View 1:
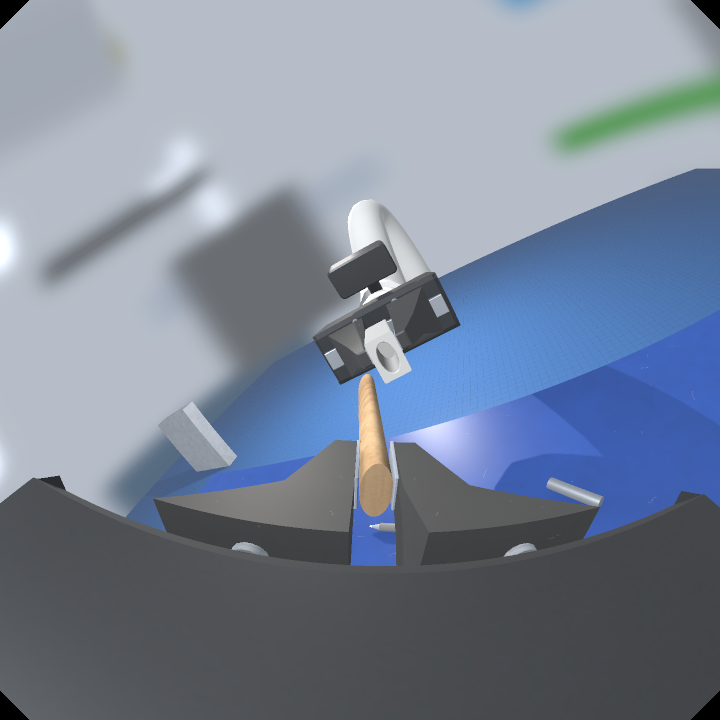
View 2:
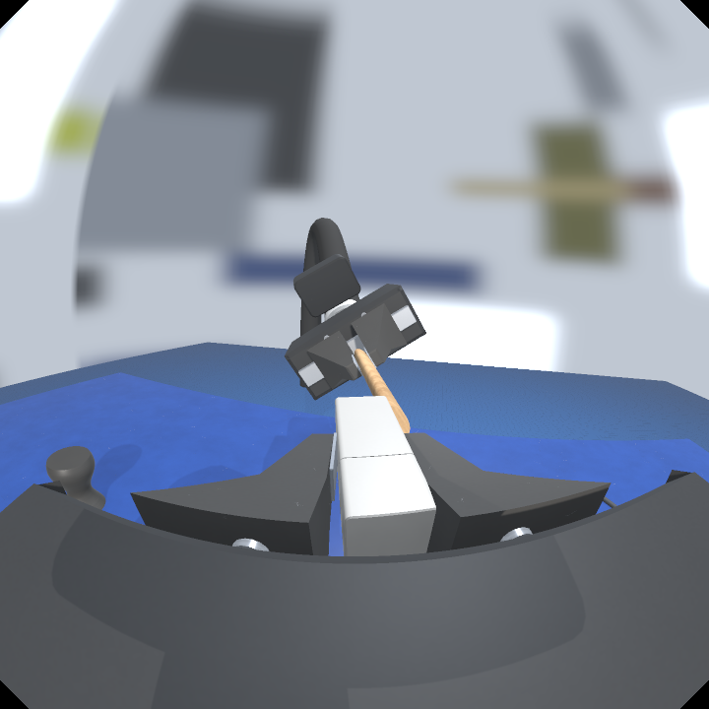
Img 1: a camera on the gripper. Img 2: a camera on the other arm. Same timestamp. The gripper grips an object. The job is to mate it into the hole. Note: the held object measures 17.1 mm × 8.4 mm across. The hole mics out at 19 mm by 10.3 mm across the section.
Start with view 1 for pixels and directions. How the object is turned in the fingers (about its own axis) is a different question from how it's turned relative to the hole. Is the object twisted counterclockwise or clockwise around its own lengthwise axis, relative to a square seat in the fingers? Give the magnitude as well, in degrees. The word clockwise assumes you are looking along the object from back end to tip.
Clockwise, 1°

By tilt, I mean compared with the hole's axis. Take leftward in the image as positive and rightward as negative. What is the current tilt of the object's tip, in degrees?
2°

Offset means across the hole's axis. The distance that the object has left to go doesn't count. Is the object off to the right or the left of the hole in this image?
The left

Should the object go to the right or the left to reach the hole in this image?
The right

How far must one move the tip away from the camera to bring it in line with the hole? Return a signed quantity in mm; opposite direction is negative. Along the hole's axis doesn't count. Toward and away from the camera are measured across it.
-11.4

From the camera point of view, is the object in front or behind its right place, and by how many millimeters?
Behind, 11.4 mm

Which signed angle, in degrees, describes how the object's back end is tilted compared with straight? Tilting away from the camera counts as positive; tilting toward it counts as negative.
-3°

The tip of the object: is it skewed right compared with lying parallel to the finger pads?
No

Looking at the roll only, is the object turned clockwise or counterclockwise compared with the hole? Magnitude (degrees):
Clockwise, 32°

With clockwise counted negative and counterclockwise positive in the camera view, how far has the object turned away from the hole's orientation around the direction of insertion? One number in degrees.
-32°

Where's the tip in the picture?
[366, 389]

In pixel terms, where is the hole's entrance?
[388, 357]

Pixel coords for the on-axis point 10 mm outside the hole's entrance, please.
[389, 362]

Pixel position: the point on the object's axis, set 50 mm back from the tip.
[370, 431]

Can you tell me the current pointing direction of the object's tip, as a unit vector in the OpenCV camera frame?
[-0.01, -0.20, 0.98]

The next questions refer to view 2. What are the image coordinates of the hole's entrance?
[360, 431]

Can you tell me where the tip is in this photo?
[397, 421]

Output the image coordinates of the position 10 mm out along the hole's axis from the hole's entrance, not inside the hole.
[357, 418]

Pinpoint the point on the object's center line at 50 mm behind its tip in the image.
[373, 378]

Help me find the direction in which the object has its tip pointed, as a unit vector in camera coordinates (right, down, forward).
[0.14, 0.28, -0.95]

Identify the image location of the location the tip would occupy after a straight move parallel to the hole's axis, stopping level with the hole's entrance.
[406, 442]

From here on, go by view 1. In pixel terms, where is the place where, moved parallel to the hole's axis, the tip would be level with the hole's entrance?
[366, 380]
